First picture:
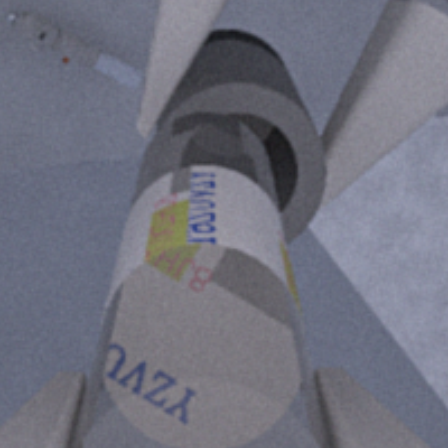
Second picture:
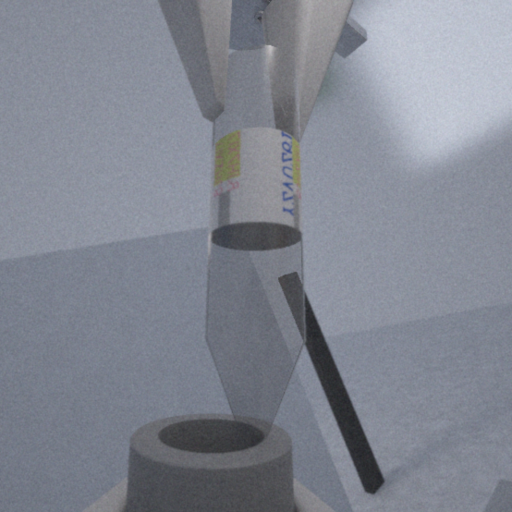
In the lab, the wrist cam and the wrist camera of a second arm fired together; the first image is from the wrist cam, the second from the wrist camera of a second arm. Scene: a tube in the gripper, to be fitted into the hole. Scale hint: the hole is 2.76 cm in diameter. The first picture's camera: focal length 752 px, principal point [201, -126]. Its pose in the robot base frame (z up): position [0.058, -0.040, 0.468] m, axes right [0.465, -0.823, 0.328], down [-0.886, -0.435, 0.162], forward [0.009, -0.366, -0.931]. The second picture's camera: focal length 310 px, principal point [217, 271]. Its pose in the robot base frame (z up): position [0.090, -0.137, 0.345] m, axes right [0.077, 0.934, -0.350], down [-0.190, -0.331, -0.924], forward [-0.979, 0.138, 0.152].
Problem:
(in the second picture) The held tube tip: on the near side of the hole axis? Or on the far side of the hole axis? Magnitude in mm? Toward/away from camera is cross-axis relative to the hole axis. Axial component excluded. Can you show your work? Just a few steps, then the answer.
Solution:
The second picture: tip at [253, 436], hole at [211, 433]
The first picture: tip at [206, 137], hole at [238, 171]
Let g be the gap along the axis, d the offset away from the second picture's camera, and s the offset to the right in the second picture
s ≈ 10.9 mm
In the second picture it looks -0.6 mm out along the axis: 0.96 g + 0.28 d - 0.02 s = -0.6
In the first picture it looks -6.3 mm across the axis (right is positive): -0.69 d - 0.73 s = -6.3
Solving: g = 0.3 mm, d = -2.4 mm
So: Near side, 2.4 mm

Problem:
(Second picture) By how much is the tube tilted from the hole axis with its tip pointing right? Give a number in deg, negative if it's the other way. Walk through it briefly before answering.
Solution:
Tip at [253, 436]
50 mm back along its center line: [254, 246]
If it were straight, that would be at [251, 245]
The difference has a component of 3.0 px right
At about 3.52 px/mm, that's 3.0 / 3.52 = 0.9 mm
Its rear end leans asin(0.9 / 50) = 1° that way, so its tip points left
So: -1

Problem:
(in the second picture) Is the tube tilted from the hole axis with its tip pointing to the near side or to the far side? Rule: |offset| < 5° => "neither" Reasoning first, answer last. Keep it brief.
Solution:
Tip at [253, 436]
50 mm back along its center line: [254, 246]
If it were straight, that would be at [251, 245]
The difference has a component of 0.6 px to the far side
At about 0.99 px/mm, that's 0.6 / 0.99 = 0.6 mm
Its rear end leans asin(0.6 / 50) = 1° that way, so its tip points to the near side
So: neither

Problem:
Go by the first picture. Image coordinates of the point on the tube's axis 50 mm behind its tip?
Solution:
[204, 240]

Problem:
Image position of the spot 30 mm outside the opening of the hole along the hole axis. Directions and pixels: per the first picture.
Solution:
[248, 232]

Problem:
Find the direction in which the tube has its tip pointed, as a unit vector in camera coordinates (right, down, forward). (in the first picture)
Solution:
[0.01, 0.01, 1.00]

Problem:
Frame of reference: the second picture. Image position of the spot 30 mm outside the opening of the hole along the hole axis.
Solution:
[212, 317]

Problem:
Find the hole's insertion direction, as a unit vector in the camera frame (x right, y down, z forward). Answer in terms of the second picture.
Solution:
[-0.01, 0.98, -0.19]

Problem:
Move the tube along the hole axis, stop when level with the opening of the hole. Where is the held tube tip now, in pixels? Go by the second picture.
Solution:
[253, 437]

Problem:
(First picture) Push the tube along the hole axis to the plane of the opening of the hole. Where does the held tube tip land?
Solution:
[206, 136]
